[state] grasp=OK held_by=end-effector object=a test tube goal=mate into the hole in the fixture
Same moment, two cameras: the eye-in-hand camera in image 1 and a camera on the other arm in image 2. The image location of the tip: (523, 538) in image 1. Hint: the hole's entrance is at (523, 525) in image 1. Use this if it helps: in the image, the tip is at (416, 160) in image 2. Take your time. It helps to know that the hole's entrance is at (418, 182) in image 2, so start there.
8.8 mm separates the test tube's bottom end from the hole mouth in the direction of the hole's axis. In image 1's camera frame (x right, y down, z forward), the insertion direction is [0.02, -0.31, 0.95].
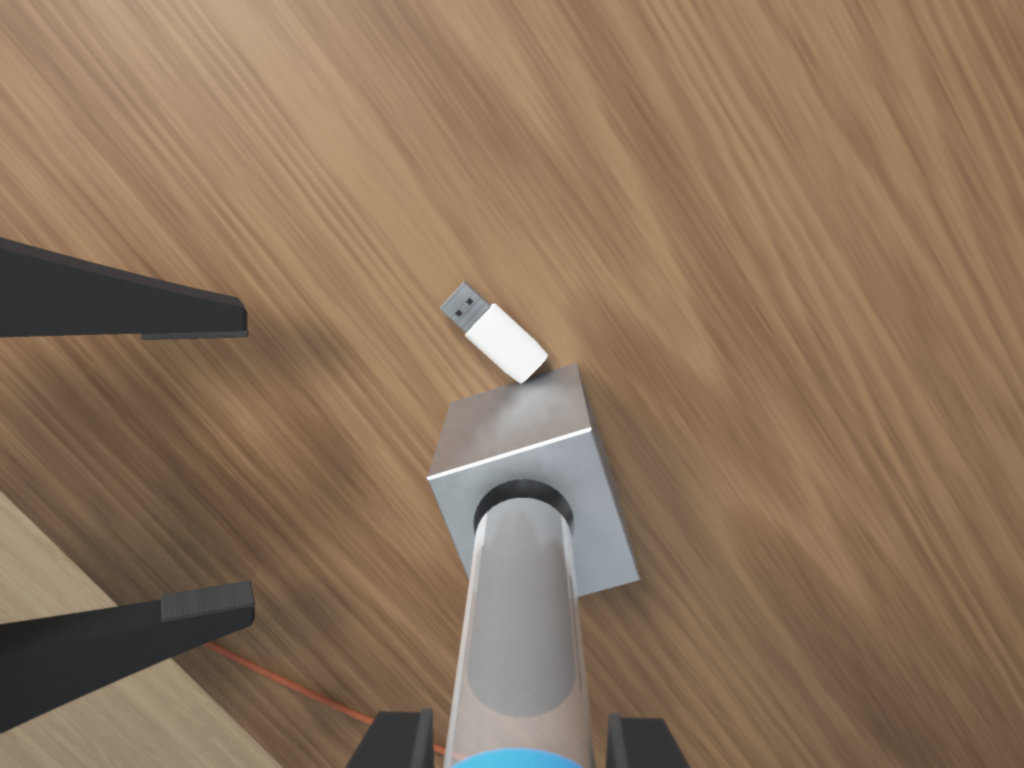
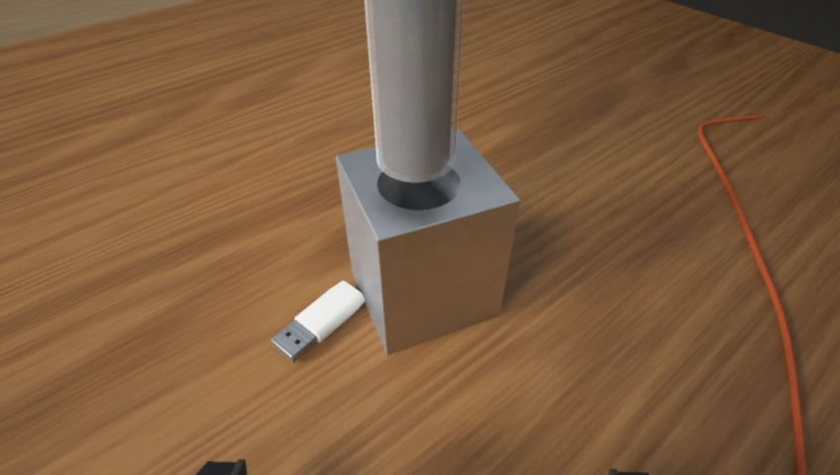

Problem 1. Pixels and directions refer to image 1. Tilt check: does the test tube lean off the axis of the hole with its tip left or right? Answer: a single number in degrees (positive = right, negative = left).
0

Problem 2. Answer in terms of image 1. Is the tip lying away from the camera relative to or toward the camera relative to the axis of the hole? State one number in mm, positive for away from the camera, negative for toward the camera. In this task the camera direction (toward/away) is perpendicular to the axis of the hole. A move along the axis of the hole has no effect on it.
-1

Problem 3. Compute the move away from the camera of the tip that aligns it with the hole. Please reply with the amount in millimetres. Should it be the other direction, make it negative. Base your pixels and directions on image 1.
1
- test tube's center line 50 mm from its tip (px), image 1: (521, 671)
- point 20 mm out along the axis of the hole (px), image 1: (523, 565)
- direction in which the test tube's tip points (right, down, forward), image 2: [0.00, 0.71, 0.70]
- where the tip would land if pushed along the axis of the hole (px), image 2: (416, 182)
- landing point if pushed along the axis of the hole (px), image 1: (523, 522)
